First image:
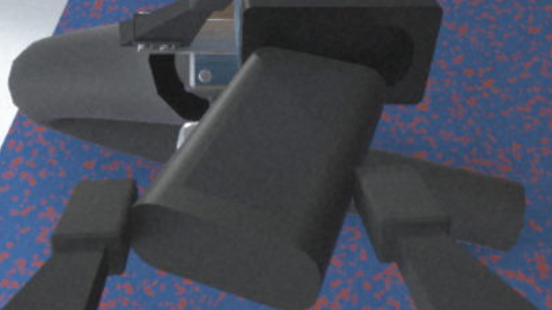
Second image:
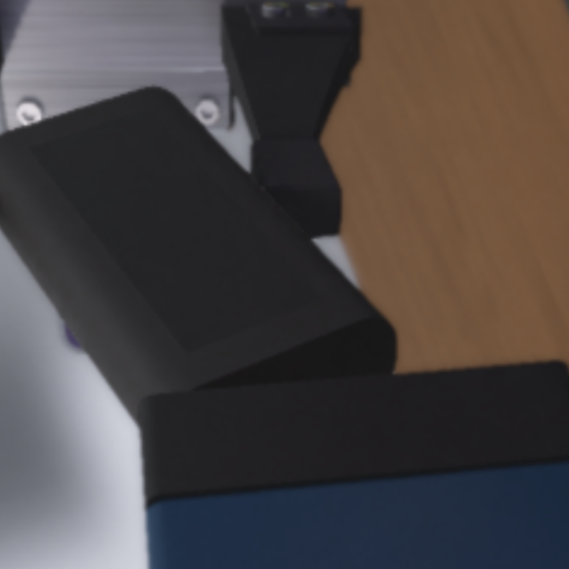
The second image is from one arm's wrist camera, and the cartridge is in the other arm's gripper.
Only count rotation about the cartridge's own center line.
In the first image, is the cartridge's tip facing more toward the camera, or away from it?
away
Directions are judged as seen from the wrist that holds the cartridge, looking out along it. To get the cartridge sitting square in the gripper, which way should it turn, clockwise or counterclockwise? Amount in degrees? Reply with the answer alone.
counterclockwise, 5 deg
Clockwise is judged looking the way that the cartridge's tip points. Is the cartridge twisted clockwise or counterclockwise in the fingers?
clockwise
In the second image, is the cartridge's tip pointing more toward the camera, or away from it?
toward
